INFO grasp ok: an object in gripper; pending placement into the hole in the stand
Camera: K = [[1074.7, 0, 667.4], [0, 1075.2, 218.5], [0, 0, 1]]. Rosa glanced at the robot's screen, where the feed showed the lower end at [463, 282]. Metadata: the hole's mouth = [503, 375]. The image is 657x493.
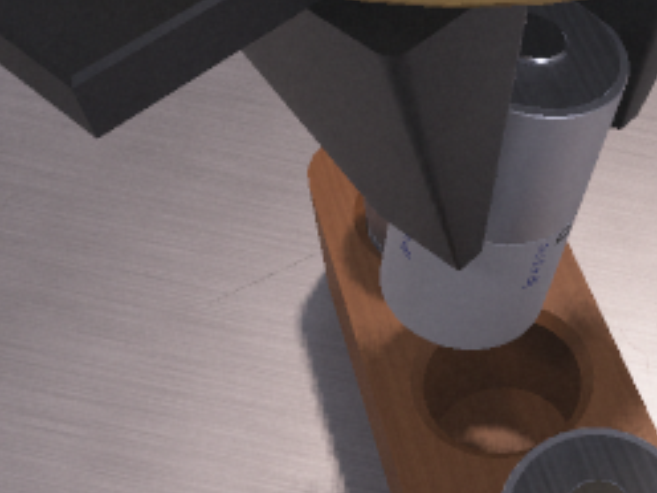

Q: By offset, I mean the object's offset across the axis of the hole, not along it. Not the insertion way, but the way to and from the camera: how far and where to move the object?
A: 7 mm closer to the camera
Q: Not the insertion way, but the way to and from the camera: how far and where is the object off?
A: 7 mm too far from the camera
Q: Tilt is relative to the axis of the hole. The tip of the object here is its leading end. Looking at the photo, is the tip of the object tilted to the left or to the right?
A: To the left.
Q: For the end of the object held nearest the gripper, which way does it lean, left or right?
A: right
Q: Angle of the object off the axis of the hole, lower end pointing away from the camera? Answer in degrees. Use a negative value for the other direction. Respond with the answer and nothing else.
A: -1
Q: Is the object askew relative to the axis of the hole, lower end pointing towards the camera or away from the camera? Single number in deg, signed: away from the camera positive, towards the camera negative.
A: -1
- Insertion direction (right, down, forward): [-0.12, 0.64, 0.76]
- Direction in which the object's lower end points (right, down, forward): [-0.30, 0.64, 0.70]
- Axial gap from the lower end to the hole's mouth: 17 mm
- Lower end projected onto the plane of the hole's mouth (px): [465, 340]
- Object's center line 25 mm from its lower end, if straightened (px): [460, 176]
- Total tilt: 11 deg
